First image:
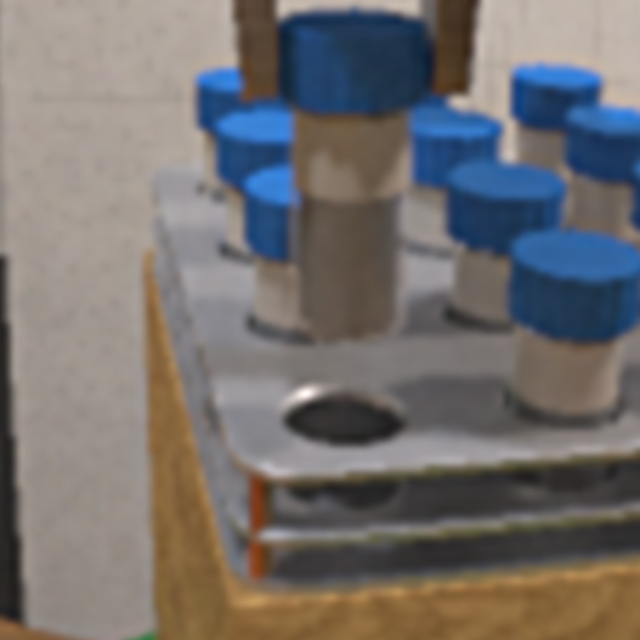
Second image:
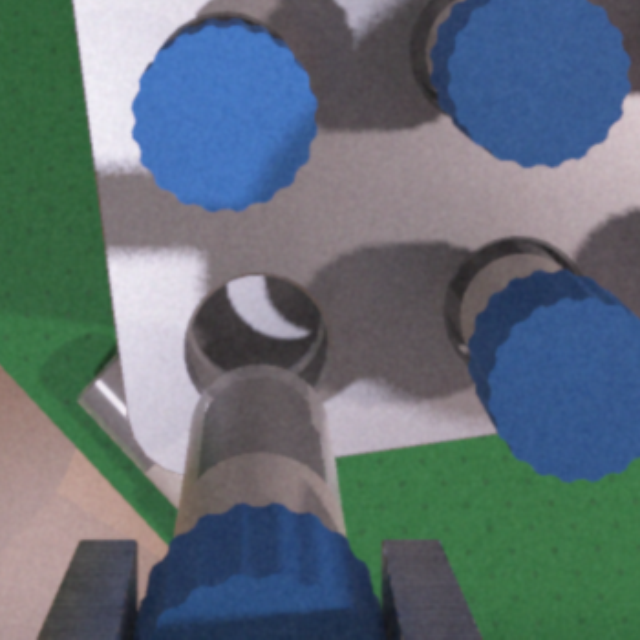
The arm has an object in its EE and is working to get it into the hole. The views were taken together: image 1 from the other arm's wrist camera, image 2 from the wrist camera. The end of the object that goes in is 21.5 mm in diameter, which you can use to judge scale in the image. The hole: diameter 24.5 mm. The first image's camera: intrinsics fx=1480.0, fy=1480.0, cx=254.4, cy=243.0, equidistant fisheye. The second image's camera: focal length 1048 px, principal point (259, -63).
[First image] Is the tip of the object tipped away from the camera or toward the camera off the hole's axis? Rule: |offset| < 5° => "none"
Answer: none
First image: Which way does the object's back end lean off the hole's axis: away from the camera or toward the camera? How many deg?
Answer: 0°
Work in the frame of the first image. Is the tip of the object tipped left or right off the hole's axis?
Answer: right
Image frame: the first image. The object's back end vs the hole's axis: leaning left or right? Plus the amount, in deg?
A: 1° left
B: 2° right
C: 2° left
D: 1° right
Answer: C
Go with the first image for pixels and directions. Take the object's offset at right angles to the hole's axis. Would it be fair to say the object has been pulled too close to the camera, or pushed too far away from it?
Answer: pulled
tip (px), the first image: (348, 324)
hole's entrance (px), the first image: (344, 415)
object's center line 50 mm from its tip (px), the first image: (351, 65)
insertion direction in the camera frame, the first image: [-0.02, 0.93, 0.36]
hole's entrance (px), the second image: (258, 347)
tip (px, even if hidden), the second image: (259, 431)
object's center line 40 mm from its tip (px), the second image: (259, 595)
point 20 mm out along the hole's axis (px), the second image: (262, 398)
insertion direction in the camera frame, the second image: [-0.03, 0.00, 1.00]
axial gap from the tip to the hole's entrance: 21.7 mm
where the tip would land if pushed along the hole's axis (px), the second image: (255, 373)
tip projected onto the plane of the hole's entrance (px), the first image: (343, 426)
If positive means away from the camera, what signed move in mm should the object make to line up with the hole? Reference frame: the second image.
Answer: -4.4 mm
